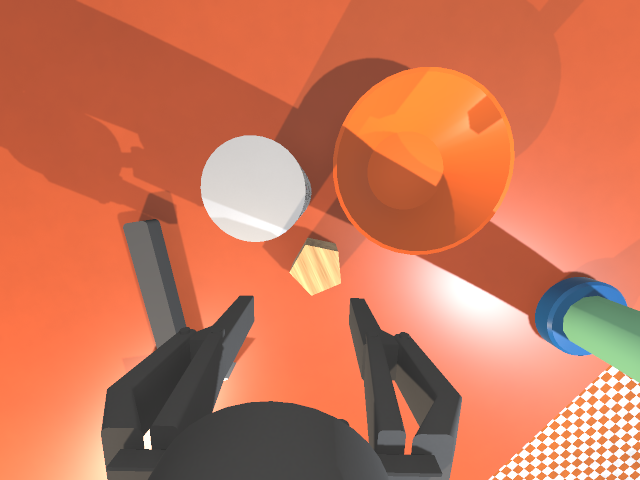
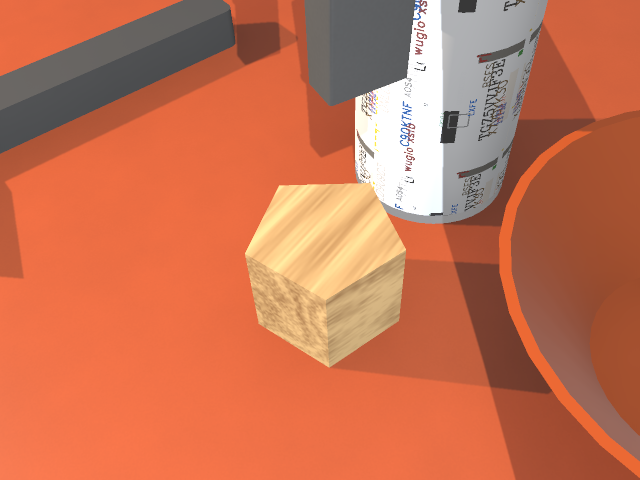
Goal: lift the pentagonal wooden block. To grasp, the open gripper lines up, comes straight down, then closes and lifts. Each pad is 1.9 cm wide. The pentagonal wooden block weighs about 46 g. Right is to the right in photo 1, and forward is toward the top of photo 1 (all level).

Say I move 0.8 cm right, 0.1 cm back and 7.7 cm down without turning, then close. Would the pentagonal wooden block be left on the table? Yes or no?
Yes
